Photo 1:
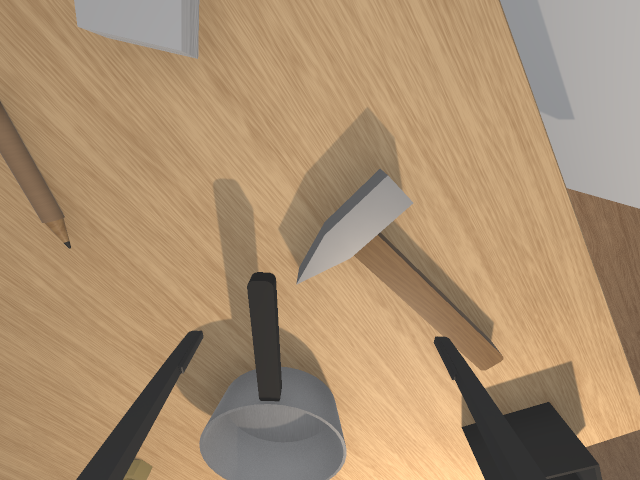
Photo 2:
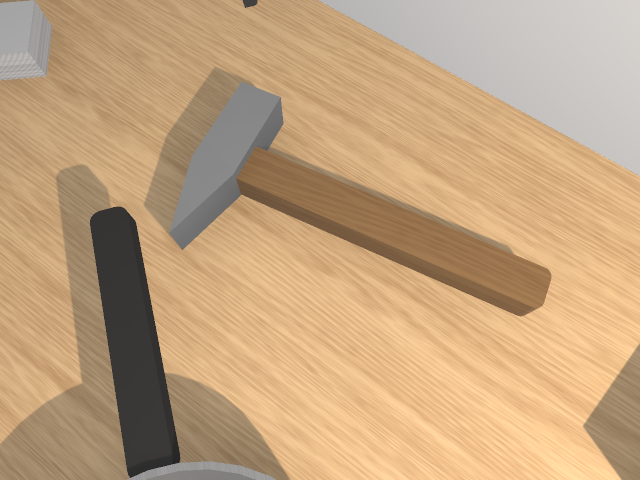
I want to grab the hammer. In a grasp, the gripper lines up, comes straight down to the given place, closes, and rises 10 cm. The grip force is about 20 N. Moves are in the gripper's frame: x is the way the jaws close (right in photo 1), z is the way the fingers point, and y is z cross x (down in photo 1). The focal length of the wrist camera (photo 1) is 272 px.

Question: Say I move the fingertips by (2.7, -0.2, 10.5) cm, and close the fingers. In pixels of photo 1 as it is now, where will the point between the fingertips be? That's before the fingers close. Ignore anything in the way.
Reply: (353, 241)

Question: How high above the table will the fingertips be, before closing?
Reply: 3.8 cm

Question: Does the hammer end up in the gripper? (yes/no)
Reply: no
